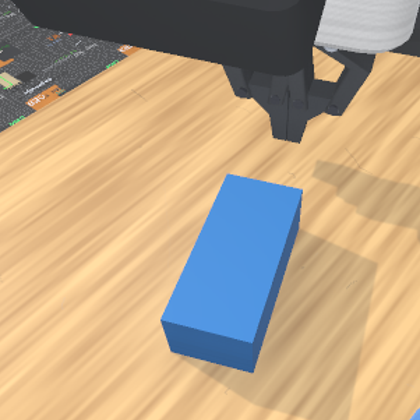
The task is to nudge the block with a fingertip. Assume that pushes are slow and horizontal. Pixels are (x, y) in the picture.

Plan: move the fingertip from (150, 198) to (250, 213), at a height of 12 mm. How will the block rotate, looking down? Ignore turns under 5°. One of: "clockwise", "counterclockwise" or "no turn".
clockwise
